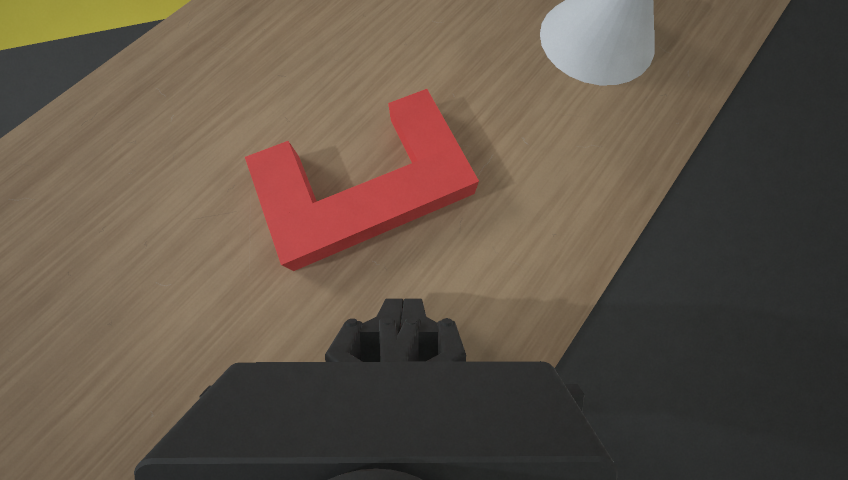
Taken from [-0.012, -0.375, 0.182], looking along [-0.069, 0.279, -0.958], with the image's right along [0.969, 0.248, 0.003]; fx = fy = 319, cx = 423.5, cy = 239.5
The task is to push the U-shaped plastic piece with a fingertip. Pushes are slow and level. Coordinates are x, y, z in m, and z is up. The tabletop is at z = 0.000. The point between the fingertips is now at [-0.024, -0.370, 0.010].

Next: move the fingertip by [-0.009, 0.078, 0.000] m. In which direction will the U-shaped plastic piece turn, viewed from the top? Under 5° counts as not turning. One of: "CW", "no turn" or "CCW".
CCW

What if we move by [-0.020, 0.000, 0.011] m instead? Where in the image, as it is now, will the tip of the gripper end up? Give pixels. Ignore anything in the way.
[363, 307]

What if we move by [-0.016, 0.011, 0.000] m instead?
[379, 291]
